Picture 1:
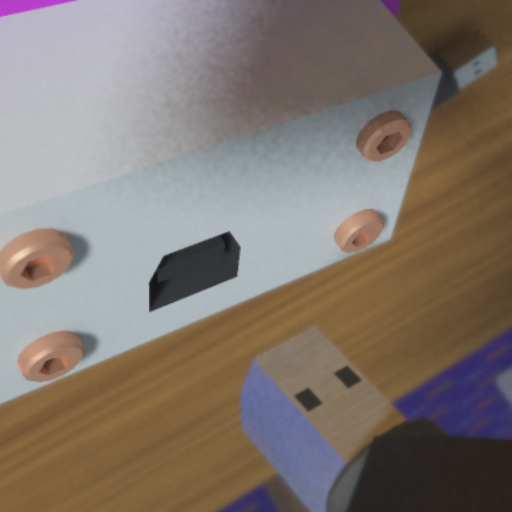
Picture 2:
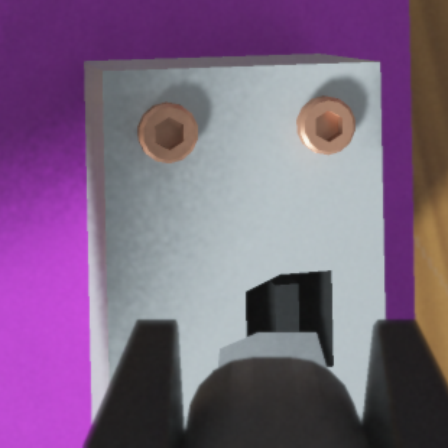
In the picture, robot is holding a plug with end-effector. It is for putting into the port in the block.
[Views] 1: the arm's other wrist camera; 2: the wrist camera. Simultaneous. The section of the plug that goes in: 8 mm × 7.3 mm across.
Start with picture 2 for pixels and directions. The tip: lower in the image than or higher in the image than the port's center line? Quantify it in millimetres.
0 mm

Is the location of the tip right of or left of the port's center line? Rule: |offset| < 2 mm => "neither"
left

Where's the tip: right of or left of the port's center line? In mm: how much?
6 mm left

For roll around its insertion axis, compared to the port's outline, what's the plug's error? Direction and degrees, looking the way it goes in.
Clockwise 2°

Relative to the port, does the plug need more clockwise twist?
No.

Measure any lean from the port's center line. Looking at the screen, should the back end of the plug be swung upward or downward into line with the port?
downward

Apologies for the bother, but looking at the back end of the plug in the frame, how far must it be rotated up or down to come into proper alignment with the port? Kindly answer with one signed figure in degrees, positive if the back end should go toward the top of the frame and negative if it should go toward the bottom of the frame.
-4°
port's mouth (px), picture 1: (195, 269)
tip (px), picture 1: (283, 372)
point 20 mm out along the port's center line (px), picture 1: (307, 453)
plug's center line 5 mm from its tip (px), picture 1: (321, 413)
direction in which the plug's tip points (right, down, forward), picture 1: [-0.67, -0.52, 0.54]
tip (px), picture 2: (268, 385)
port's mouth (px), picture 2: (289, 322)
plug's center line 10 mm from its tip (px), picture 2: (271, 425)
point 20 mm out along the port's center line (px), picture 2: (362, 397)
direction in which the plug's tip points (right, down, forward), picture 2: [0.00, 0.07, 1.00]
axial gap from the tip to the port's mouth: 15 mm
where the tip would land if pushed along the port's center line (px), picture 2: (226, 329)
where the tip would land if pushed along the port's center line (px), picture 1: (196, 231)
